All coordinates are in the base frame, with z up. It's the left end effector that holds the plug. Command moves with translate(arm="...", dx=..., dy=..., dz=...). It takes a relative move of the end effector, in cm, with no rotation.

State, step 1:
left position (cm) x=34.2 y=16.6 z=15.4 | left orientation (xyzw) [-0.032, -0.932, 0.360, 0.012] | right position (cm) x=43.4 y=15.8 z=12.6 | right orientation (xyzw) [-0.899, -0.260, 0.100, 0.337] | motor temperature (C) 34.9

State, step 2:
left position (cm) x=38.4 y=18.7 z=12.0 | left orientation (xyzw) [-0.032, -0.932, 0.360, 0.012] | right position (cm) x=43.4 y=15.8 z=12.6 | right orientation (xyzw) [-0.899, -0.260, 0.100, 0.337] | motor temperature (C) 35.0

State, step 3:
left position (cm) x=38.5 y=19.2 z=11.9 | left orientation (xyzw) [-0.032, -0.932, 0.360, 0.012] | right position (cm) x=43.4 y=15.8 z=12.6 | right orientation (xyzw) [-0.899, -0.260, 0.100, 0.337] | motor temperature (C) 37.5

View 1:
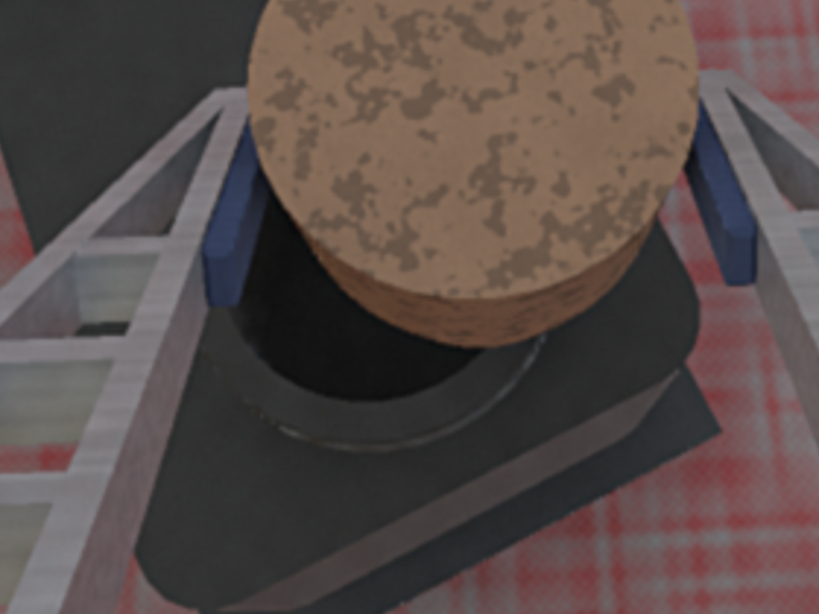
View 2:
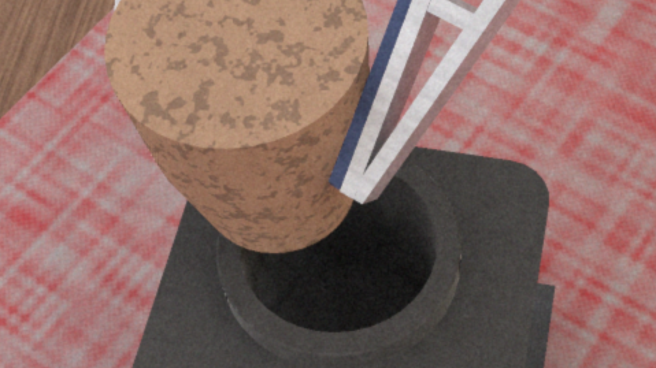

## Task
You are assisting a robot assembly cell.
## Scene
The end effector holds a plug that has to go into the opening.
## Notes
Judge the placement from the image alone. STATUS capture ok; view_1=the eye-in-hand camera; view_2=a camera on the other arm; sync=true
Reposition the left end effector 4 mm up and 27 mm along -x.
translate(arm="left", dx=-2.7, dy=0.0, dz=0.4)
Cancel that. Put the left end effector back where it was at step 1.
translate(arm="left", dx=-4.3, dy=-2.6, dz=3.5)
